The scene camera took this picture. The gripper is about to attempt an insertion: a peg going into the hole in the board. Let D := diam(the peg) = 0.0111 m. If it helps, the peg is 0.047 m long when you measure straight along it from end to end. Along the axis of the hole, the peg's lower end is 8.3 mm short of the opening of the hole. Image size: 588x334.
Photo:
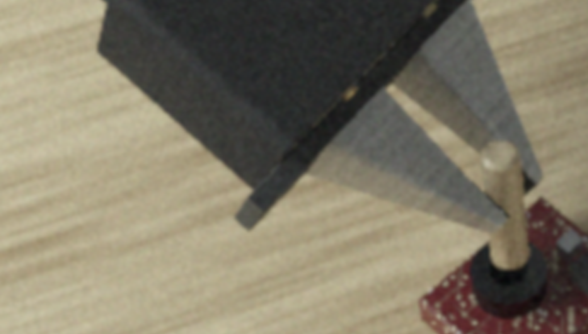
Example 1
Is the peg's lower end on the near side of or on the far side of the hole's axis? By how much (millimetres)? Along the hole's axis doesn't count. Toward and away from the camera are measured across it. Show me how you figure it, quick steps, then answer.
Tip at [510, 257], hole at [508, 269]
Gap along the axis ≈ 8.3 mm
Pushed straight in, it lands at [511, 271]
Its miss has a component of 1.8 px to the near side
Scale that way ≈ 2.82 px/mm
Offset = 1.8 / 2.82 = 0.6 mm
Final answer: 0.6 mm to the near side
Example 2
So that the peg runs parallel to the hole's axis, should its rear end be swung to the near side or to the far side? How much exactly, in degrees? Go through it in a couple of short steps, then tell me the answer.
If it were straight, the peg would be seen about 31° from end-on
It's seen about 39° from end-on
Its rear end leans 39 - 31 = 8° to the far side, so its tip points to the near side
Final answer: 8 deg to the near side
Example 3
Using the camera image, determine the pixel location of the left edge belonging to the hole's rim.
[488, 270]
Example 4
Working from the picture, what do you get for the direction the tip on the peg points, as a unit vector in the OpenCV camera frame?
[-0.01, 0.60, 0.80]
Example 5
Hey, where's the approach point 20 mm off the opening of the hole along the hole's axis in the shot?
[505, 235]
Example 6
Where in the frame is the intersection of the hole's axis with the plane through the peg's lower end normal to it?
[507, 255]
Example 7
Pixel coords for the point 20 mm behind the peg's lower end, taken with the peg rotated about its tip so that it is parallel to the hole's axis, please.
[508, 221]
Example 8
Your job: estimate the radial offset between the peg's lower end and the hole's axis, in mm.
1.1
